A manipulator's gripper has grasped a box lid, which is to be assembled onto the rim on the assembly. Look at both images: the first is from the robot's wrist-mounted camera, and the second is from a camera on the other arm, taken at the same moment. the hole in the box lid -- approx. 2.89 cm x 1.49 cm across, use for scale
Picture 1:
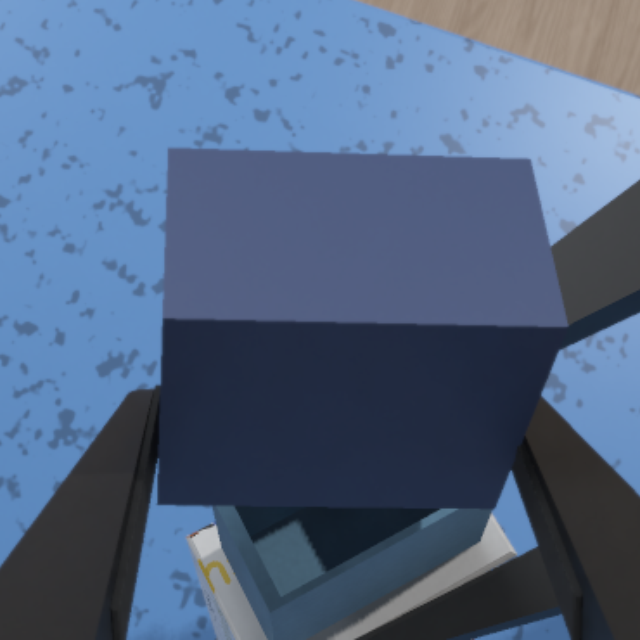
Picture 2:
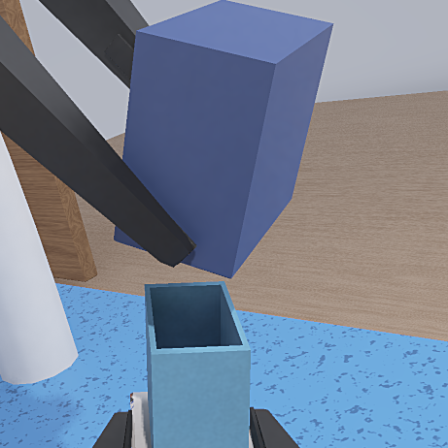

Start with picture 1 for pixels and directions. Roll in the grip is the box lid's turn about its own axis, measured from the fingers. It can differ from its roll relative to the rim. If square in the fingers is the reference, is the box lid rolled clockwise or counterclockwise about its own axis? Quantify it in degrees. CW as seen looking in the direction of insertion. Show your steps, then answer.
Across its leading end, its midline runs from [159, 422] to [481, 427]
Square in the fingers, that would run from [159, 420] to [481, 428]
So it's rolled about 1° counterclockwise
=> Counterclockwise, 1°
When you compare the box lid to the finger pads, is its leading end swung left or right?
Left
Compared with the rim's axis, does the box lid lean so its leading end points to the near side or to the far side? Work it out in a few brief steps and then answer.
Leading end at [321, 424]
20 mm back along its center line: [345, 304]
If it were straight, that would be at [322, 346]
The difference has a component of 45.7 px to the far side
At about 10.57 px/mm, that's 45.7 / 10.57 = 4.3 mm
Its back end leans asin(4.3 / 20) = 12° that way, so its leading end points to the near side
=> Near side
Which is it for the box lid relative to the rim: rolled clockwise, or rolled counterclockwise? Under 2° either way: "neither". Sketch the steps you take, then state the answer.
Across its leading end, its midline runs from [159, 422] to [481, 427]
Matched to the rim, that would run from [175, 488] to [455, 367]
So it's rolled about 26° clockwise
=> Clockwise
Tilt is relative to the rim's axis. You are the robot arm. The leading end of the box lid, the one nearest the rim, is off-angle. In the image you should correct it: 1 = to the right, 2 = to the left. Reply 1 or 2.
1
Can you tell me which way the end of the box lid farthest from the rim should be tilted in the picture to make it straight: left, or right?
Left
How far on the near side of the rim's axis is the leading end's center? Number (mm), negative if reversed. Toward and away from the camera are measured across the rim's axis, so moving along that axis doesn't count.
-1.4
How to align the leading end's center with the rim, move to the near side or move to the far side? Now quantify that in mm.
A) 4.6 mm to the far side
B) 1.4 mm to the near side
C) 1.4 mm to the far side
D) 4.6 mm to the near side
B
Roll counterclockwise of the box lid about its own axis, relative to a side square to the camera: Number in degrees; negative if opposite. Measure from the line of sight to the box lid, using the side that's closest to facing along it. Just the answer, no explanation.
13
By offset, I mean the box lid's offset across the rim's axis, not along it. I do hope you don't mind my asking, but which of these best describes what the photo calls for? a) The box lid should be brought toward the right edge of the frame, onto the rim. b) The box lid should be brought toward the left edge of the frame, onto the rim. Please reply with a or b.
a
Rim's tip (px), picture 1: [355, 487]
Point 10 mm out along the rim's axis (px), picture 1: [357, 457]
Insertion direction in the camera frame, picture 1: [0.03, 0.53, 0.85]
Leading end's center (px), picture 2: [210, 219]
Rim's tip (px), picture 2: [191, 313]
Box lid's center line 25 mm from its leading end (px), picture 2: [238, 61]
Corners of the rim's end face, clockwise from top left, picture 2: [144, 284], [224, 281], [250, 350], [151, 354]
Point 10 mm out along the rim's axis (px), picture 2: [191, 255]
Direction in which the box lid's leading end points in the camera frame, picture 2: [-0.13, 0.85, 0.51]
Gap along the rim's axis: 15.1 mm
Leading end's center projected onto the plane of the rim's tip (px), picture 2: [210, 307]
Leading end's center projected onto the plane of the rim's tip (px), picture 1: [321, 471]
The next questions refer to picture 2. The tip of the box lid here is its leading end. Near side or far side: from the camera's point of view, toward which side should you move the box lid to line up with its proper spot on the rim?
Near side
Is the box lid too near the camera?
No
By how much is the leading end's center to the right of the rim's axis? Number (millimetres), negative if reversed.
3.0
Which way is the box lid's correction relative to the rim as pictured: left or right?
Left
